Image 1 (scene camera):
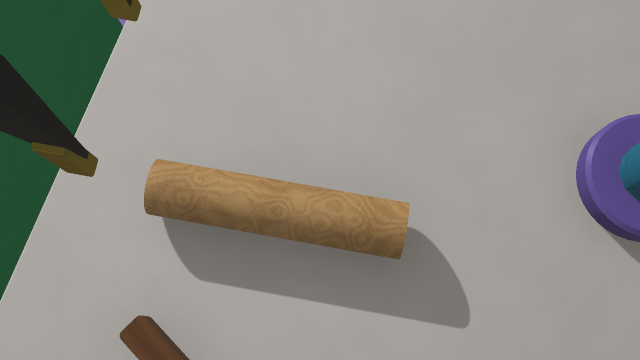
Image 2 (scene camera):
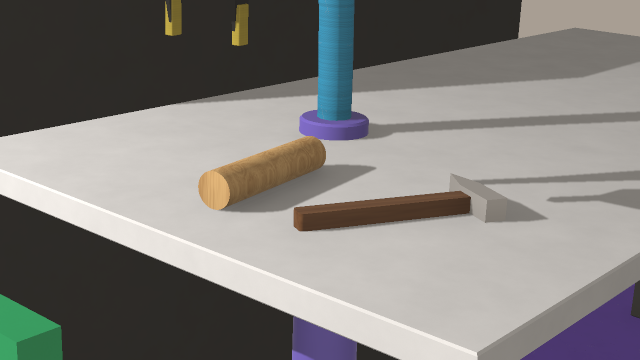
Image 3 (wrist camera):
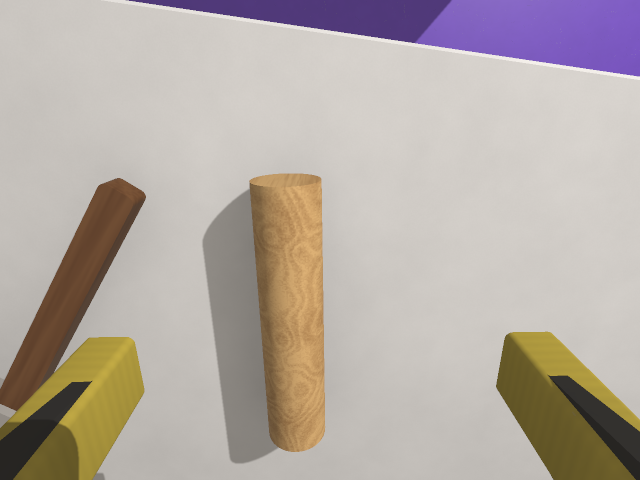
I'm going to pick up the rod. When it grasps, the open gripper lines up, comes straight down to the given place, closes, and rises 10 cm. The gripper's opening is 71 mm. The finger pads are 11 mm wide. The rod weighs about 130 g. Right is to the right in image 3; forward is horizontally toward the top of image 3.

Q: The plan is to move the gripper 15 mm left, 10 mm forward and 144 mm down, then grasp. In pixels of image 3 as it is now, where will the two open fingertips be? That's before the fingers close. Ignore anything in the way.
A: (225, 178) and (356, 176)

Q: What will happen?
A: It's held firmly, and lifts cleanly.
